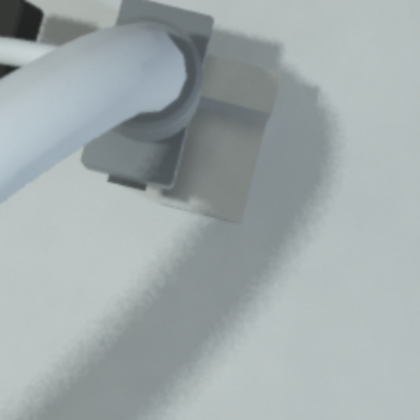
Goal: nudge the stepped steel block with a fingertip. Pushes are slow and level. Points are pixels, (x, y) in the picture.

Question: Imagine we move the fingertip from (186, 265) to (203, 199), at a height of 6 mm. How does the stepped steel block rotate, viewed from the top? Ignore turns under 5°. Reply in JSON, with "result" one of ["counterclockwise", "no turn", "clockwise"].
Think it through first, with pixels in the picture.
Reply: In the picture, it goes mostly up.
The center of mass is at (224, 119).
The push's line passes through the center of mass.
Pushing up, through the center of mass, slides it with almost no turn.
Answer: {"result": "no turn"}
